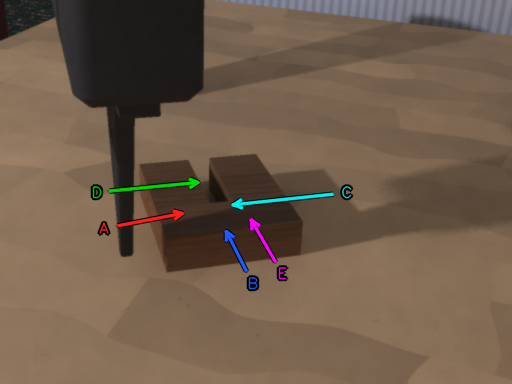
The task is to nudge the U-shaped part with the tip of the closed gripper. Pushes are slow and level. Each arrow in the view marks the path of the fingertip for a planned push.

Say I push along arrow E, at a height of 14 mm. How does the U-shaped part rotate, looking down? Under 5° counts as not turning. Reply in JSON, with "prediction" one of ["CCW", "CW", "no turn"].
{"prediction": "CCW"}
